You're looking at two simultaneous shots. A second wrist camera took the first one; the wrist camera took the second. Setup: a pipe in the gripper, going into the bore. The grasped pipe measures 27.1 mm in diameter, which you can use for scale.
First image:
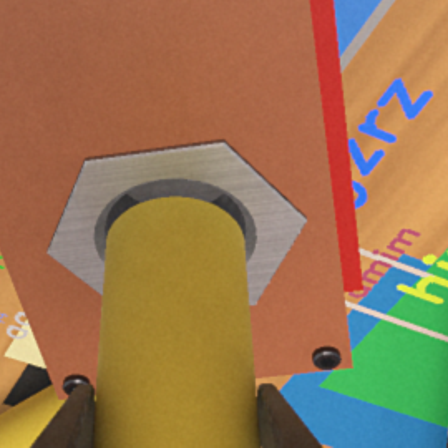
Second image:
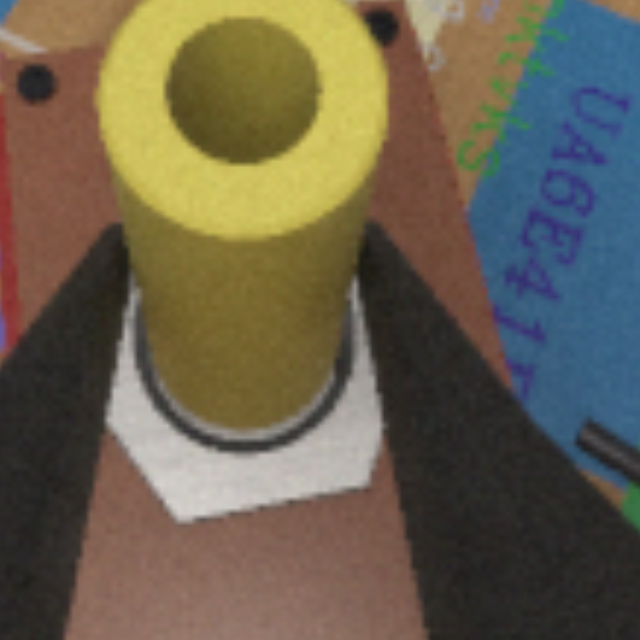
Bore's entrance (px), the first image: [175, 238]
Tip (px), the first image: [175, 247]
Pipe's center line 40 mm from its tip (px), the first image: [176, 428]
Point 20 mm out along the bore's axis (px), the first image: [175, 319]
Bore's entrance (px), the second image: [244, 331]
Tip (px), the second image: [244, 326]
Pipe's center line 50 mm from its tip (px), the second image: [243, 210]
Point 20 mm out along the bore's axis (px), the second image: [244, 291]
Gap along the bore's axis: 2.3 mm
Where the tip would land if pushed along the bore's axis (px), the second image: [244, 330]
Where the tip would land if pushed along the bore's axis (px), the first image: [175, 238]
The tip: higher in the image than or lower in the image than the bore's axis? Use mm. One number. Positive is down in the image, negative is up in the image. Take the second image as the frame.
0.0
